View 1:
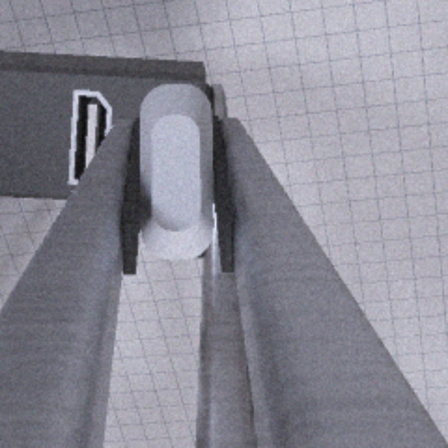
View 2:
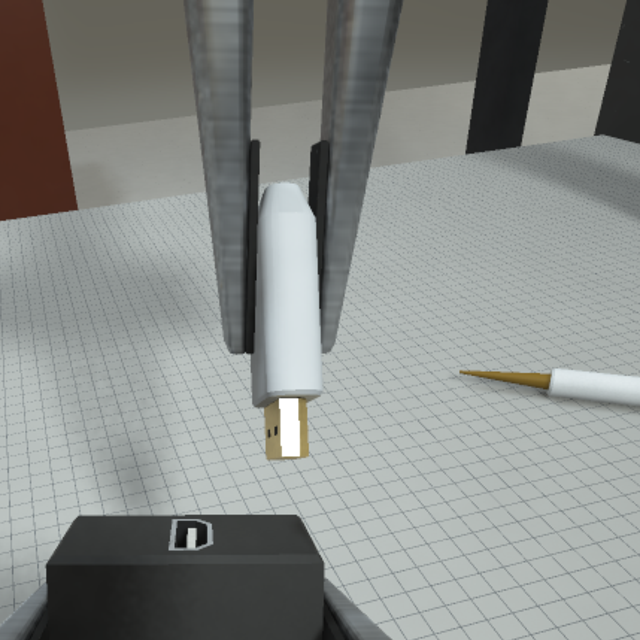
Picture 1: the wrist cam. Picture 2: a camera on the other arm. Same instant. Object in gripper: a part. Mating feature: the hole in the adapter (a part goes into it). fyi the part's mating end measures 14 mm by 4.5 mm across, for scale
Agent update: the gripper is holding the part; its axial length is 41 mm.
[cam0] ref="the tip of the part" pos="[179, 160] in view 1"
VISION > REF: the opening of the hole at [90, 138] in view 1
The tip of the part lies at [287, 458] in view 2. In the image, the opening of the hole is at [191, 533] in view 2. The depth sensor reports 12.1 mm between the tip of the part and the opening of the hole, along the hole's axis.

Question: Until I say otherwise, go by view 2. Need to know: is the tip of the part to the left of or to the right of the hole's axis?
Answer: right
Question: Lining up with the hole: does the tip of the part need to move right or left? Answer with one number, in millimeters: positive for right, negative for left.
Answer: -15
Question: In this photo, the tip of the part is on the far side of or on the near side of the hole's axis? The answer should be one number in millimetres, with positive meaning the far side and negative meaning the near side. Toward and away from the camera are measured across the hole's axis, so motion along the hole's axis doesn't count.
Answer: 1
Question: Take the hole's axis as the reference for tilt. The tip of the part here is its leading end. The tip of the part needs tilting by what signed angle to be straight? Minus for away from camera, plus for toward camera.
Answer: -13°
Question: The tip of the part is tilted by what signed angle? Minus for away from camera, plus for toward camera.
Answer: +13°
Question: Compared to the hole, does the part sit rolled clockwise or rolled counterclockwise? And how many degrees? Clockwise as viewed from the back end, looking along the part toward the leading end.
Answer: counterclockwise, 4°
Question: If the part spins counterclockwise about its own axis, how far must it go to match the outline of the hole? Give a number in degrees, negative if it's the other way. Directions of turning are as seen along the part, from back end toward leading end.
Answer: -4
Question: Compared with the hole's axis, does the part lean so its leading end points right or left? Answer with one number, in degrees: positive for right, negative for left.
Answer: 3
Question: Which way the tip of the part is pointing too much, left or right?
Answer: It points too much to the right.
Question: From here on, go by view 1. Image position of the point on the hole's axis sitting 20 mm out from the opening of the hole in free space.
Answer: [77, 169]
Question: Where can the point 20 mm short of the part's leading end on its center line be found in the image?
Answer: [178, 165]
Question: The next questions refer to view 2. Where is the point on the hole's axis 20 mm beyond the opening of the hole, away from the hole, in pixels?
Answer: [190, 409]
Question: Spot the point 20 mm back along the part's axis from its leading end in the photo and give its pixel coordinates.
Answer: [282, 332]
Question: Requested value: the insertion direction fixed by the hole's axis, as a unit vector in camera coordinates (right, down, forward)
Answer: [0.00, 0.98, 0.18]
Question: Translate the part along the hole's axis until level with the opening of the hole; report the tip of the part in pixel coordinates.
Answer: [286, 533]
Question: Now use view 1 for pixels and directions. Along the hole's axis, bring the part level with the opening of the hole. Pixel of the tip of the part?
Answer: [178, 142]
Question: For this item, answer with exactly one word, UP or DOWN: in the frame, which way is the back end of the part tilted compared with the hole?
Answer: UP
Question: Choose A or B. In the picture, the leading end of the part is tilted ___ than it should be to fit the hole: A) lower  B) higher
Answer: A
